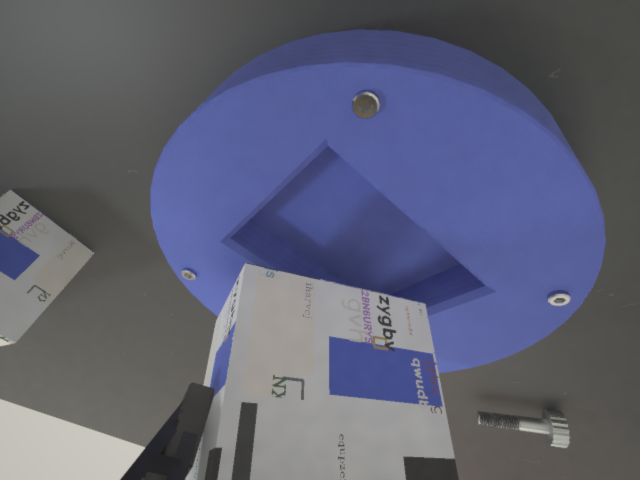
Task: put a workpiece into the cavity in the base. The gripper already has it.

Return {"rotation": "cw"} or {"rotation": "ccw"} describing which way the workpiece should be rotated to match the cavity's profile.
{"rotation": "cw"}

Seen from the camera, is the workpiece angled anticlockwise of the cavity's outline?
Yes

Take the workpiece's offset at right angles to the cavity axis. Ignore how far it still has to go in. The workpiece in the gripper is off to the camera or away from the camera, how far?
Away from the camera, 19 mm.

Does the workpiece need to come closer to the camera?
Yes.

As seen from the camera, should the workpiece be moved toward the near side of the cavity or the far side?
near

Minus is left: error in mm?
-9 mm

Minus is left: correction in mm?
9 mm

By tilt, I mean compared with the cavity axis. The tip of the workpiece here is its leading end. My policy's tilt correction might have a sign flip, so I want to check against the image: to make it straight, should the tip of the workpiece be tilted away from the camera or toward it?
The tip should be tilted away from the camera.

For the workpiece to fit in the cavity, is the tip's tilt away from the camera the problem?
No

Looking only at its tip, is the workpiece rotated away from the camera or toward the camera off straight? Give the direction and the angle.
Toward the camera, 7°

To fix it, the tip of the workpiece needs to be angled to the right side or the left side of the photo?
It needs to be angled to the right side.

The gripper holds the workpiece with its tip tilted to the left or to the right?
The tip is tilted to the left.
